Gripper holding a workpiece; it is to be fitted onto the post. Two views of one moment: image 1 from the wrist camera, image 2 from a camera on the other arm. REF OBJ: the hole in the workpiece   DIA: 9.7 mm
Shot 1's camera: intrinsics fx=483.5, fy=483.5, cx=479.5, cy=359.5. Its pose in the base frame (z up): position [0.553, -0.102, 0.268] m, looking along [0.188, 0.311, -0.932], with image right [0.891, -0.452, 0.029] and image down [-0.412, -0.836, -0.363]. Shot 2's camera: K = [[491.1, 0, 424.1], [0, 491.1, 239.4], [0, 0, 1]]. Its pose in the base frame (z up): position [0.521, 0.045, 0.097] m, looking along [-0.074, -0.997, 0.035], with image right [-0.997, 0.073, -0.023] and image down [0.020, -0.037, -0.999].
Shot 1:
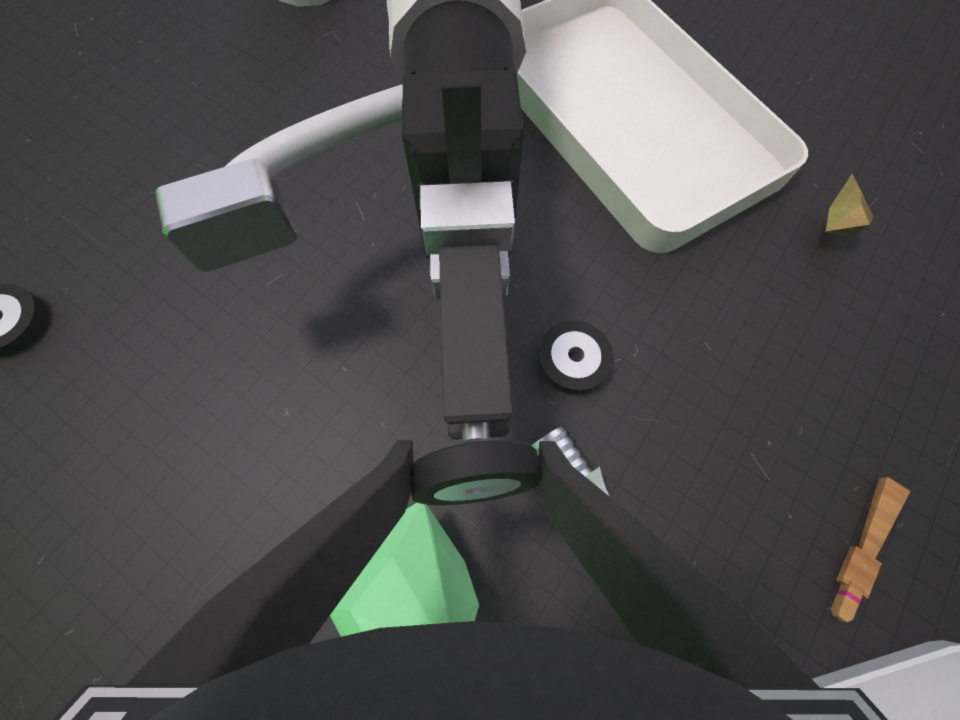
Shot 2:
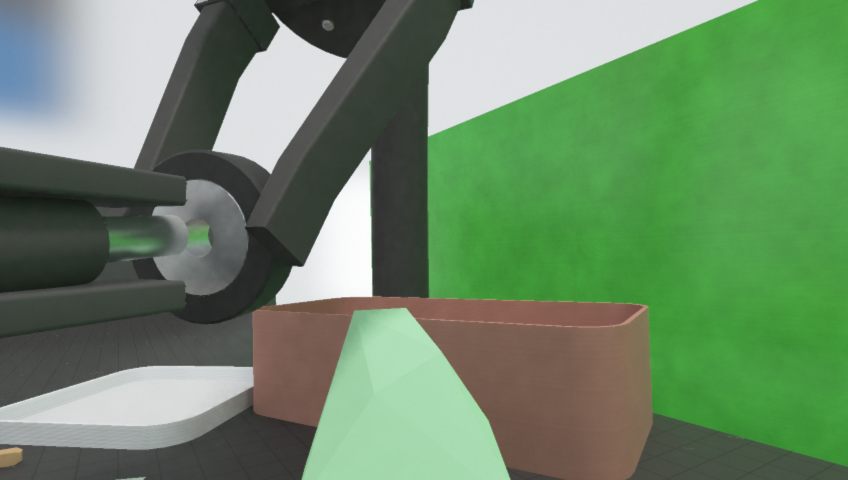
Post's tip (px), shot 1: x=476, y=442
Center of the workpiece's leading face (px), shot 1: x=473, y=460
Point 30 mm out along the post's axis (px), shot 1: x=481, y=534
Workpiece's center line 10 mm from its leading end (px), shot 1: x=477, y=490
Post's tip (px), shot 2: x=172, y=235
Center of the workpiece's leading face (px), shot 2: x=196, y=238
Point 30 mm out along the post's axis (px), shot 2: x=256, y=229
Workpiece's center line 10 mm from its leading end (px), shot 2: x=223, y=235
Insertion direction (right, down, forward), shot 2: [-0.34, 0.06, -0.94]
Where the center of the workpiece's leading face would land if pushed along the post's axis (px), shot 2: x=177, y=239
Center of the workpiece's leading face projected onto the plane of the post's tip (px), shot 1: x=472, y=443
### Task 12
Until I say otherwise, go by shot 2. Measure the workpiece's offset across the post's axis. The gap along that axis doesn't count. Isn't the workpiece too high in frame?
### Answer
No
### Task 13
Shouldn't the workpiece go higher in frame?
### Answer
Yes
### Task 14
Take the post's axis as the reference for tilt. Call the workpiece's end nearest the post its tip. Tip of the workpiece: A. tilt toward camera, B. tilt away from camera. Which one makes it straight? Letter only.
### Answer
B
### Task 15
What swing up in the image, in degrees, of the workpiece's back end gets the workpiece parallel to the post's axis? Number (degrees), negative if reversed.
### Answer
-1
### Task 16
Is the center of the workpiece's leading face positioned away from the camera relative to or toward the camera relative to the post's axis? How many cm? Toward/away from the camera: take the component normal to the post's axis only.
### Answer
Toward, 0.1 cm
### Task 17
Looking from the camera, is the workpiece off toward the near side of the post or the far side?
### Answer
Near side
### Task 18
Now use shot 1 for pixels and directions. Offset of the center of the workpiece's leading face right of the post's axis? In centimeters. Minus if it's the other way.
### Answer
-0.1
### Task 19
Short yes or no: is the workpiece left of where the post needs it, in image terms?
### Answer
Yes
